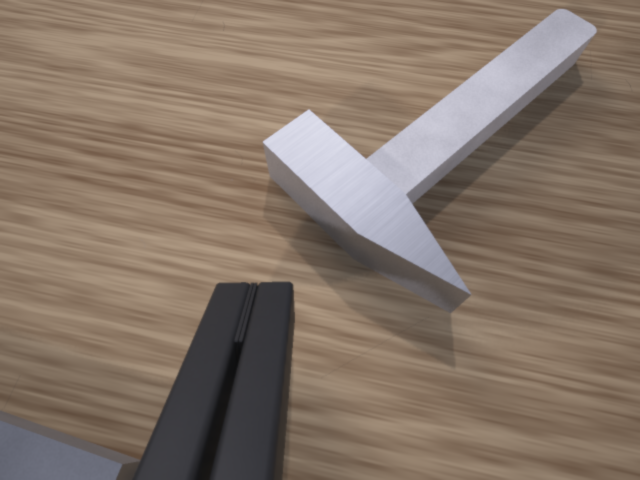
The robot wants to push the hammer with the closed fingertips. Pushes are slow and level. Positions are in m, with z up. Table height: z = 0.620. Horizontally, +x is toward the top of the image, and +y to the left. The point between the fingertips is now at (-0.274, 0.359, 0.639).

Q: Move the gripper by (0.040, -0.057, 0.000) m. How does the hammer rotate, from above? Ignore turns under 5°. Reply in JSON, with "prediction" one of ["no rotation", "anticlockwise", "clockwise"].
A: {"prediction": "anticlockwise"}

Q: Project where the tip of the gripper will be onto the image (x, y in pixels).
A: (402, 206)

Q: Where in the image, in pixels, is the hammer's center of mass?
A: (363, 192)
